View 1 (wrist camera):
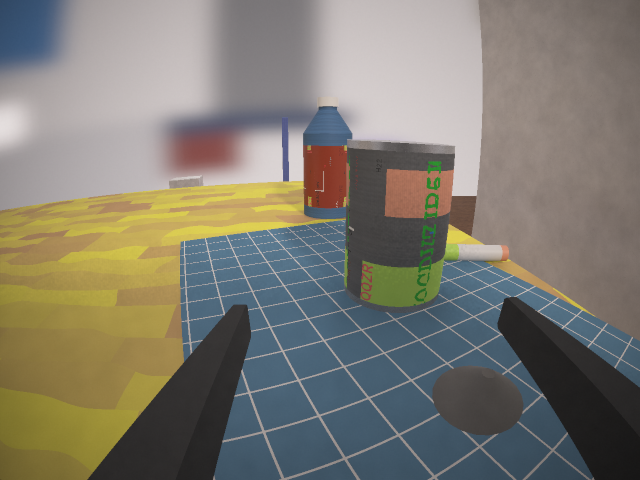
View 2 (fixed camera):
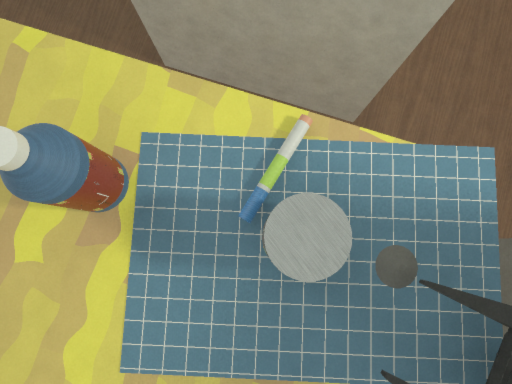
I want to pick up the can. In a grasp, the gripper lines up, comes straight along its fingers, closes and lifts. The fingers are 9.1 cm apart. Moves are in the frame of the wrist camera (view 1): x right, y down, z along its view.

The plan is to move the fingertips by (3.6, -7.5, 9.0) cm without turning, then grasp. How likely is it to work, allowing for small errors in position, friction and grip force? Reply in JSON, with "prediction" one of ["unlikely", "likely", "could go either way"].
{"prediction": "could go either way"}
